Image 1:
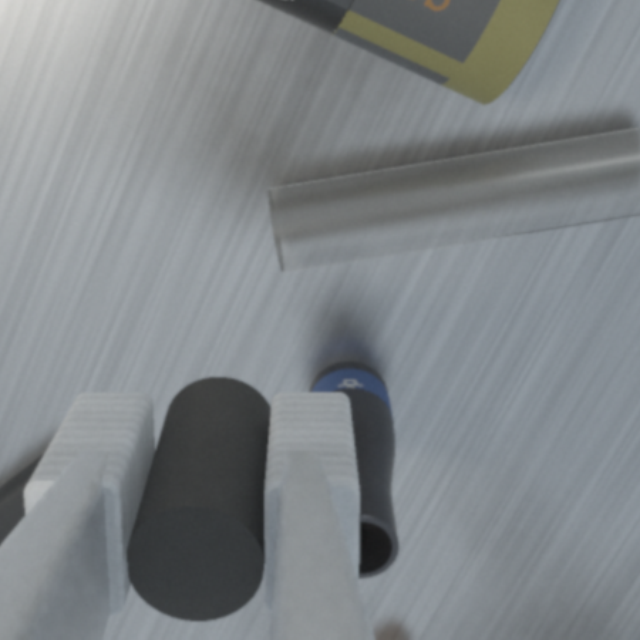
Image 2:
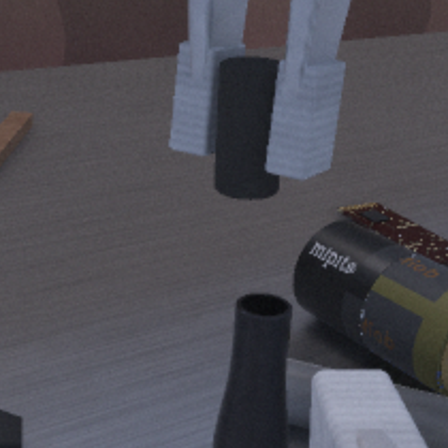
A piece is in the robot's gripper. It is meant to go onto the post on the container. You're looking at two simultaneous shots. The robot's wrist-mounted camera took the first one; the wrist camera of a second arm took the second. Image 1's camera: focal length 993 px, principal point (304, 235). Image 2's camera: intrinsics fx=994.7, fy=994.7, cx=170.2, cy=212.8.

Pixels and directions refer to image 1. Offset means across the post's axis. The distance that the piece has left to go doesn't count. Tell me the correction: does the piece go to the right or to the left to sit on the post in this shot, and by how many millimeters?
To the right, 22 millimeters

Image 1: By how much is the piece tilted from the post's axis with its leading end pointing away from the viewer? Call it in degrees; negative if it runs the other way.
-2

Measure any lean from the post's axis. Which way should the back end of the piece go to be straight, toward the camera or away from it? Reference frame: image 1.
Toward the camera, by 2°.

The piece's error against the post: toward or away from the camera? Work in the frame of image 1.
Toward

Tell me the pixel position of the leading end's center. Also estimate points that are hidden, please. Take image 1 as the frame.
(220, 424)

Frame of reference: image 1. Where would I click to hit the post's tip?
(361, 548)

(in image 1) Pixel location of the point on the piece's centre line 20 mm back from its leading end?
(205, 508)

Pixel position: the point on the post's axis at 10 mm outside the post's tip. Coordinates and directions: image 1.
(365, 587)

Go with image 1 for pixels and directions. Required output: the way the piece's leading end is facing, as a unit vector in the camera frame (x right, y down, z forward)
[0.02, -0.34, 0.94]

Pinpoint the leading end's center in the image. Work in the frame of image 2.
(246, 188)

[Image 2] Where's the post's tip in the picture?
(264, 305)

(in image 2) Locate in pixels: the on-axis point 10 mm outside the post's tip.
(268, 262)

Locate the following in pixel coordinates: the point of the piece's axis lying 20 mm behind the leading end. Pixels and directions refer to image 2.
(250, 109)

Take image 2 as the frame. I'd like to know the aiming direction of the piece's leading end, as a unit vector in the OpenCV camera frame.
[-0.03, 0.93, 0.38]

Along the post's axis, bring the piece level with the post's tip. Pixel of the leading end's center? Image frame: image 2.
(241, 238)

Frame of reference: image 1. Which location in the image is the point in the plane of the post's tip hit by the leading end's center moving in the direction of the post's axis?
(227, 383)
